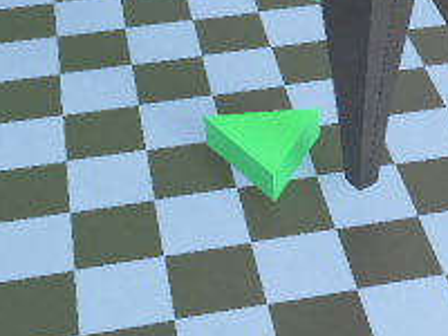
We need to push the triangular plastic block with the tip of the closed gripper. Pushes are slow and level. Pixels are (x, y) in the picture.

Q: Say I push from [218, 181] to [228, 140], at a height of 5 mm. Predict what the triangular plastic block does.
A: It slides, and turns clockwise by about 25° (seen from above).
